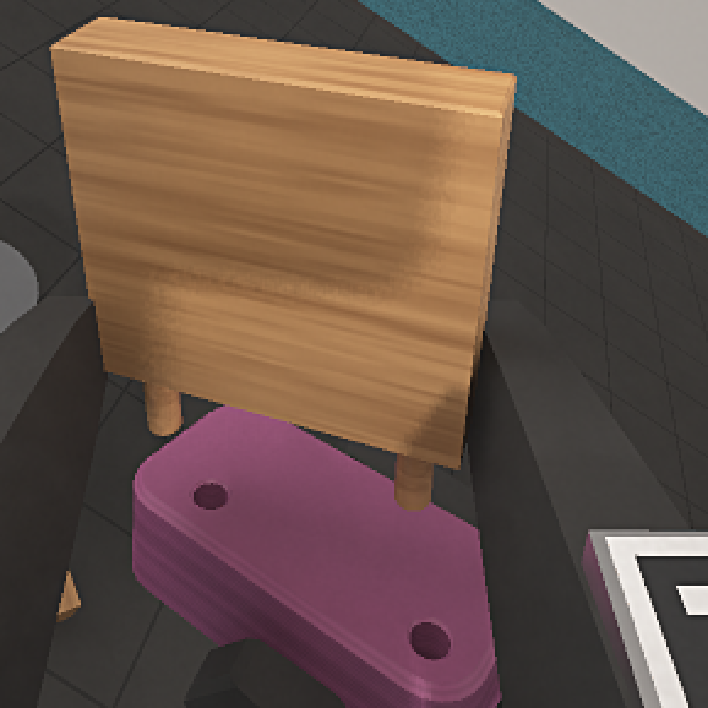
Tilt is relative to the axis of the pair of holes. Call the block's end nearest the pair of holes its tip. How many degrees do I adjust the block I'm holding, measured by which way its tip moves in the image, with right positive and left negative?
-4.5°
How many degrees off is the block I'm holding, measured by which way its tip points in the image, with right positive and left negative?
4.5°
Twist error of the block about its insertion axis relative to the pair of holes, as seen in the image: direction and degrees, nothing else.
counterclockwise 15.9°
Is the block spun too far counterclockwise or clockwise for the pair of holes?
Counterclockwise
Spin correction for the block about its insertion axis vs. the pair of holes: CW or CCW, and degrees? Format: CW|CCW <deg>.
CW 15.9
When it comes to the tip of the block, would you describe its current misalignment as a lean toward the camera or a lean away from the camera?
Away
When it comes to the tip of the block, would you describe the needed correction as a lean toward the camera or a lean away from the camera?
Toward
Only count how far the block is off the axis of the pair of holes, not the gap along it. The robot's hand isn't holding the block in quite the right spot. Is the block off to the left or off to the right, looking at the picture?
It's off to the left.
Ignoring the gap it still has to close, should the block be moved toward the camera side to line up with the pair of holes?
Yes
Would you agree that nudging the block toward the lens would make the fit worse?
No
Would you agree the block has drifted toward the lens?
No
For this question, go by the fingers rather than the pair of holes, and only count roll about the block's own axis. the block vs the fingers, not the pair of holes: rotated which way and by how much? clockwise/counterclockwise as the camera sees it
clockwise, 19.1°
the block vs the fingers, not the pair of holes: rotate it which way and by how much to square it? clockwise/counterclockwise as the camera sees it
counterclockwise, 19.1°
